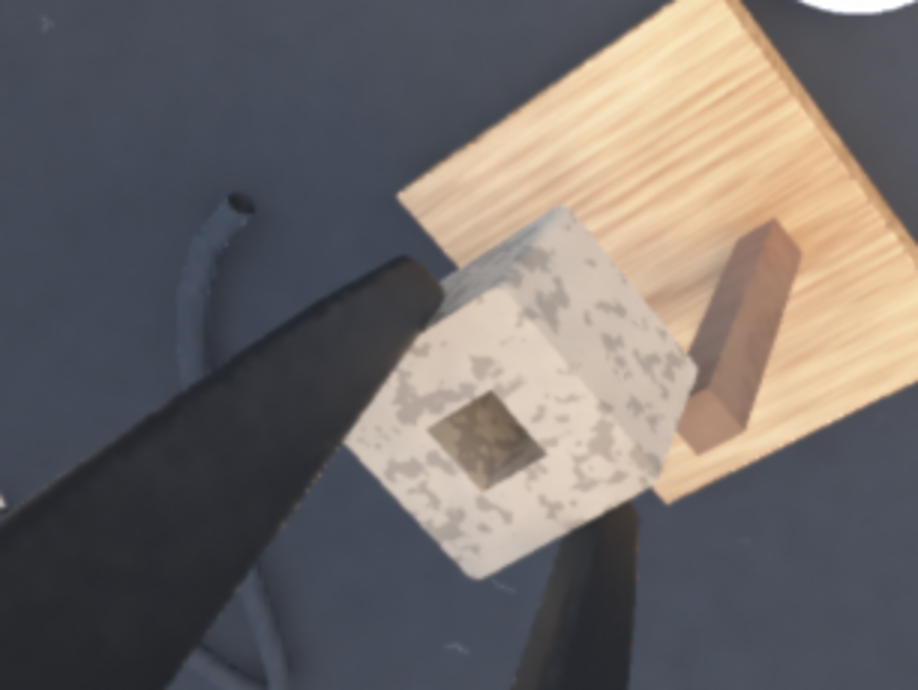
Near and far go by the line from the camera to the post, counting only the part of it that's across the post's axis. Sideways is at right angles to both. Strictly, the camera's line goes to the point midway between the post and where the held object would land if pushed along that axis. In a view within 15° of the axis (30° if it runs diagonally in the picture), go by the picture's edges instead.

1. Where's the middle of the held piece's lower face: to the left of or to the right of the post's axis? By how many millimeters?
22.3 mm left
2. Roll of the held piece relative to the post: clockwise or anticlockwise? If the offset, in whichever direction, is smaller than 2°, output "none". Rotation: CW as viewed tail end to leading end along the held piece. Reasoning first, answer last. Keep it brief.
Across its leading end, its midline runs from [479, 255] to [617, 420]
Matched to the post, that would run from [478, 255] to [618, 419]
So it's rolled about 0°
So: none
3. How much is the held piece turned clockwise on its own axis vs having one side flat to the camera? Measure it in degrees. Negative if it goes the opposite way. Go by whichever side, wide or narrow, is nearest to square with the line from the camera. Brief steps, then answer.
Across its leading end, its midline runs from [479, 255] to [617, 420]
Square to the camera, that would run from [452, 283] to [644, 394]
So it's rolled about 23° clockwise
So: +23
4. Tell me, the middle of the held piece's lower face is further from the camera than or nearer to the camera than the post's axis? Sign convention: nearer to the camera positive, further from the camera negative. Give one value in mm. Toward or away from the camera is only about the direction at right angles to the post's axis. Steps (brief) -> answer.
Leading end at [550, 339], post at [702, 422]
Gap along the axis ≈ 15.4 mm
Pushed straight on, it lands at [590, 276]
Its miss has a component of 82.9 px nearer to the camera
Scale that way ≈ 5.99 px/mm
Offset = 82.9 / 5.99 = 13.8 mm
So: +13.8
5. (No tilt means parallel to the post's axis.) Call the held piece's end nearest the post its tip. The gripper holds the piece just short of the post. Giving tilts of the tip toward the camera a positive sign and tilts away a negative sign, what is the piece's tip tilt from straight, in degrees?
-4°
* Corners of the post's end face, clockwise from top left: [660, 413], [708, 387], [745, 432], [697, 456]
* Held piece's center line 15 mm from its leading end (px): [508, 407]
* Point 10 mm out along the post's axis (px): [685, 468]
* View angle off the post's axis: 39°
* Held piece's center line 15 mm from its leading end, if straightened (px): [502, 414]
